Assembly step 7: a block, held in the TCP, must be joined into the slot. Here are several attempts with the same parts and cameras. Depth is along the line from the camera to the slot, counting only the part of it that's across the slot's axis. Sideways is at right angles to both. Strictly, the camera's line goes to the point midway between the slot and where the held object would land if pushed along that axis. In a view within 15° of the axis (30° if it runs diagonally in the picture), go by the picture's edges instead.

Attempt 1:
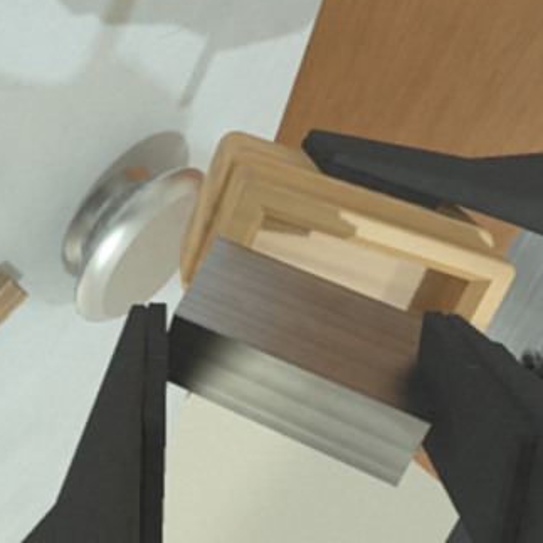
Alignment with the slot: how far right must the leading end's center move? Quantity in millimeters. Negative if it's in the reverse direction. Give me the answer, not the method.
7
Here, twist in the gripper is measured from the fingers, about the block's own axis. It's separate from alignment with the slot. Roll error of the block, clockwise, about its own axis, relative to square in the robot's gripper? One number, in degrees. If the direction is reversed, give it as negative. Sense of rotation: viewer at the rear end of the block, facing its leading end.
14
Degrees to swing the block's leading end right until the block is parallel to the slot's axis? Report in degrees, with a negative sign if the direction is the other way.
-18
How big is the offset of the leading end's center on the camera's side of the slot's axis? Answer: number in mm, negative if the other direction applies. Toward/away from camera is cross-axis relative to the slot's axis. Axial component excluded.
8
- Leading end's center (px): (304, 302)
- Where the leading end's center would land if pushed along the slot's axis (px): (291, 271)

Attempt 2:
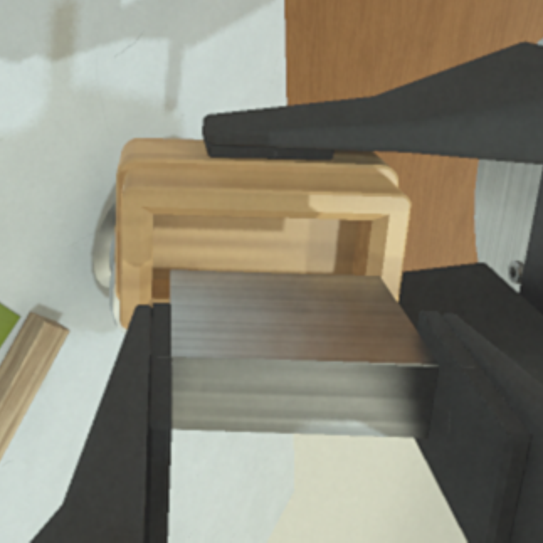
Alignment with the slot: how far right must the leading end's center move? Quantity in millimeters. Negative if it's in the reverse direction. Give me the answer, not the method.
0
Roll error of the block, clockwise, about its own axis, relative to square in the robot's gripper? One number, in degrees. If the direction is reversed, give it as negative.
0
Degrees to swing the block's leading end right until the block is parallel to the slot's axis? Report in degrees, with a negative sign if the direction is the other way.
0
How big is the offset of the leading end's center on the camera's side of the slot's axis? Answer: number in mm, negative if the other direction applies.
0
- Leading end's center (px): (272, 302)
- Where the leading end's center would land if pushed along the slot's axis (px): (261, 265)
